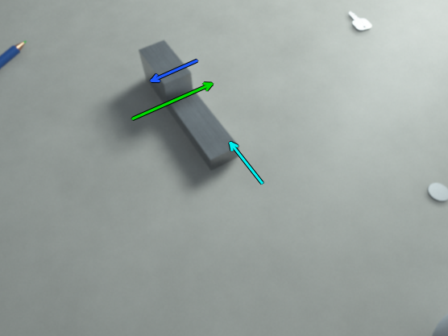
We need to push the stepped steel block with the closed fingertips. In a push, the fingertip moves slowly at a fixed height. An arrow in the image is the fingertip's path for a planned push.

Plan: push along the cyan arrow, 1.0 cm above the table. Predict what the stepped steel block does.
It slides along with almost no turn.
